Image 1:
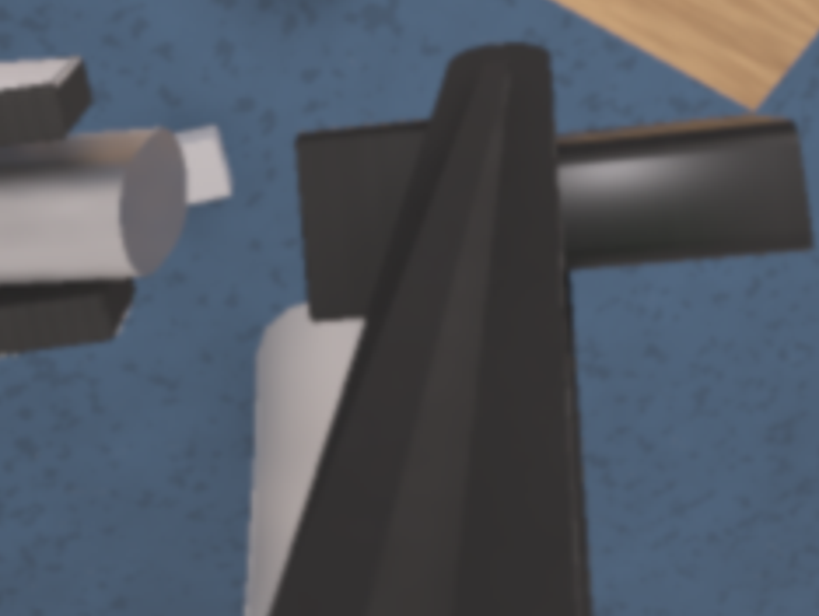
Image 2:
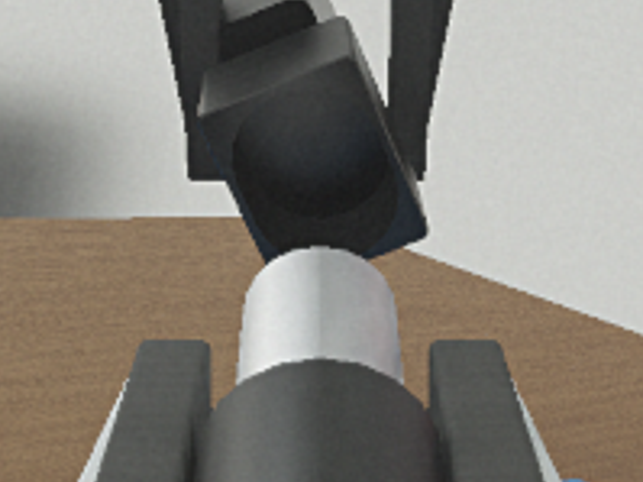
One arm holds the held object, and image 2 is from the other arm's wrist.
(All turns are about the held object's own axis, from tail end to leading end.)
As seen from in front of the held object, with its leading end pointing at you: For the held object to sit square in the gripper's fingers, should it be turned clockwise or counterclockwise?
Clockwise
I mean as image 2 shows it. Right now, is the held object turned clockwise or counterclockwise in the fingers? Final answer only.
Counterclockwise
